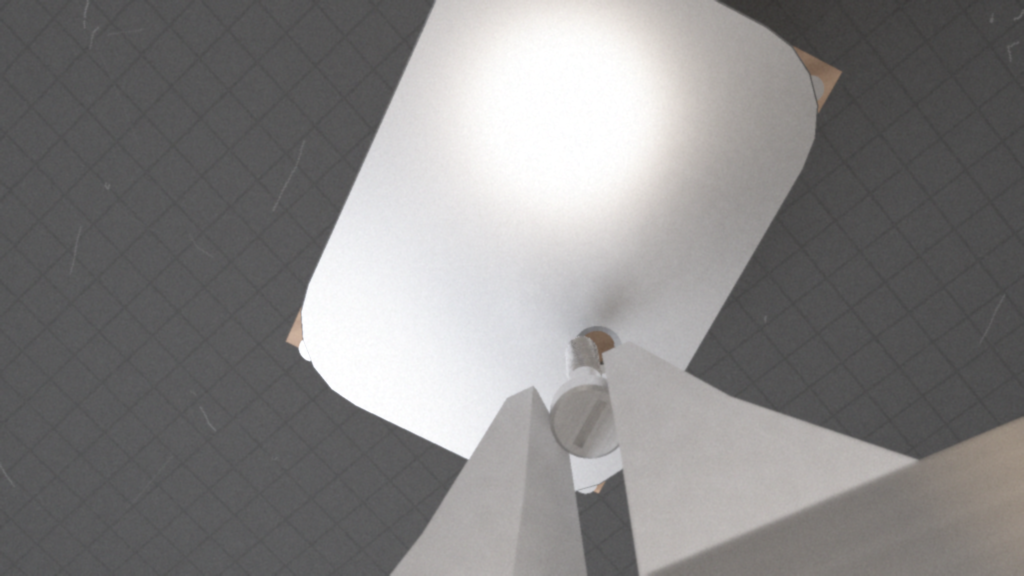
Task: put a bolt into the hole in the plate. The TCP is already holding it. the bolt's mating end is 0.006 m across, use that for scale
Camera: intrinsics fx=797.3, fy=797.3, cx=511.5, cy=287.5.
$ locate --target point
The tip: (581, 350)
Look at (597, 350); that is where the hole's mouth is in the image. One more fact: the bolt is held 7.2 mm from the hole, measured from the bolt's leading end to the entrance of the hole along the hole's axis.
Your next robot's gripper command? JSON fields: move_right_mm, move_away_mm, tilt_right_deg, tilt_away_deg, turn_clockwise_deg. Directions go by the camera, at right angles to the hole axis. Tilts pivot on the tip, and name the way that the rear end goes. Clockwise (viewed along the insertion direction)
{"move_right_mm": 3.0, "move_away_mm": 2.5, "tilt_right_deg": 0, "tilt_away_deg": 0, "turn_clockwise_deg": 0}
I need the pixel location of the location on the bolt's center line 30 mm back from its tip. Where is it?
(588, 410)
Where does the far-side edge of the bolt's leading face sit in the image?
(583, 365)
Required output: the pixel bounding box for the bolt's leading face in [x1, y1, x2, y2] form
[565, 336, 597, 365]
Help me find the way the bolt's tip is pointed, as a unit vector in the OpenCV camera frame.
[0.05, -0.22, 0.97]
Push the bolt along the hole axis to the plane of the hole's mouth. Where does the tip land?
(580, 339)
